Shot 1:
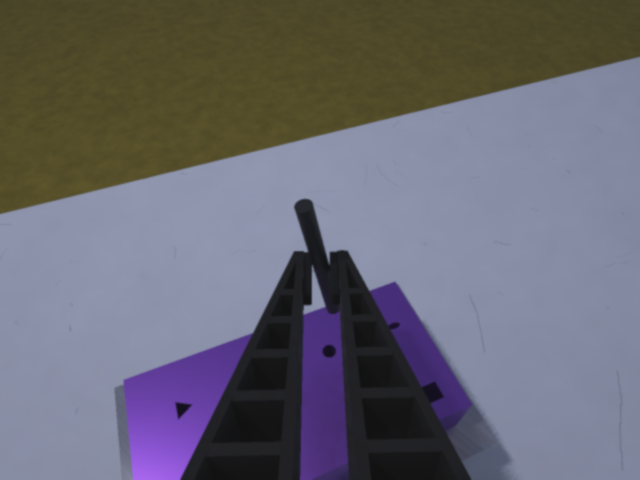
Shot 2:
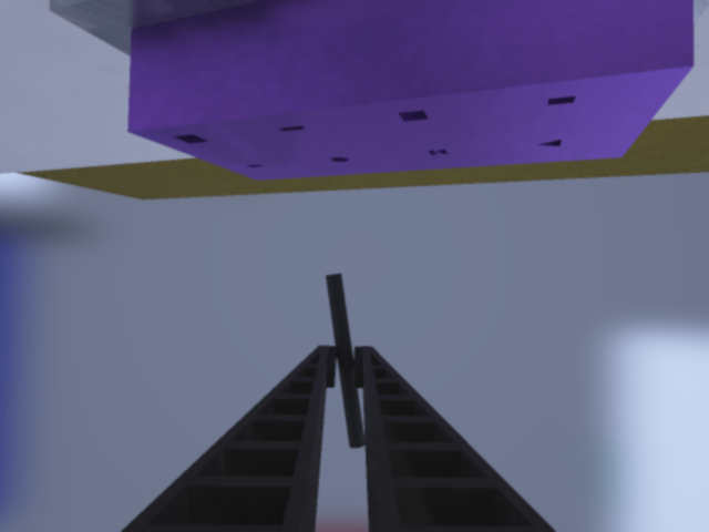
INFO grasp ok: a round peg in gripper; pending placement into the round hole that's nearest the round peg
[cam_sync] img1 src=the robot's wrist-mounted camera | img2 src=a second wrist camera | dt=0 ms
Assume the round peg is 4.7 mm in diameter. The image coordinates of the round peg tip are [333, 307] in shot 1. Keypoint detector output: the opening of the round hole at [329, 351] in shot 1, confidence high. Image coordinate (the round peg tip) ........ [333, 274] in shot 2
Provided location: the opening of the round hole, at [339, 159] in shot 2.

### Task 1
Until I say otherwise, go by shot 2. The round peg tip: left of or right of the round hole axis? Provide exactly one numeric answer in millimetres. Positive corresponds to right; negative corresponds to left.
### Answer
-1.2

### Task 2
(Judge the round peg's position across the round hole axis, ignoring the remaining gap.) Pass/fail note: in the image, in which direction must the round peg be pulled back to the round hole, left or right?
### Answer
Right

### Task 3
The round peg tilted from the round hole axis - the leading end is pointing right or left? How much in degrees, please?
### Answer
Left, 9°

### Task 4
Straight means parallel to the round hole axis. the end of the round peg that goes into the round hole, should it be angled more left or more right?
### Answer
right

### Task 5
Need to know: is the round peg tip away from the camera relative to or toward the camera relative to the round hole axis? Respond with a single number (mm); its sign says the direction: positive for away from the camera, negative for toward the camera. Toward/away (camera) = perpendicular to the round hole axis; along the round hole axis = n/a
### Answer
-0.3

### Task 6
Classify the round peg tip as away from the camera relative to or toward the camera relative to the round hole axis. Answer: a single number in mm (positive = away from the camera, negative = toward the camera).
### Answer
-0.3
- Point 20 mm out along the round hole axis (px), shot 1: [329, 326]
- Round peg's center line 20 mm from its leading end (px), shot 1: [323, 274]
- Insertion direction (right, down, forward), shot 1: [0.00, 0.65, 0.76]
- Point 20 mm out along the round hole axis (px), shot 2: [338, 227]
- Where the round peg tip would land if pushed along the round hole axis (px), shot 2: [335, 159]
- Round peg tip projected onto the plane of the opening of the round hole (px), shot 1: [332, 351]

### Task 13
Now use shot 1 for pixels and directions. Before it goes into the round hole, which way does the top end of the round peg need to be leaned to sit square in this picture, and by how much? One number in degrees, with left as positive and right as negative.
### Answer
-9°

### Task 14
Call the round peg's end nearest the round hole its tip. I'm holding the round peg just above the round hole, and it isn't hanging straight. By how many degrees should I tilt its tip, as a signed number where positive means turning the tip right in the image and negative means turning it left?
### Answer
-9°
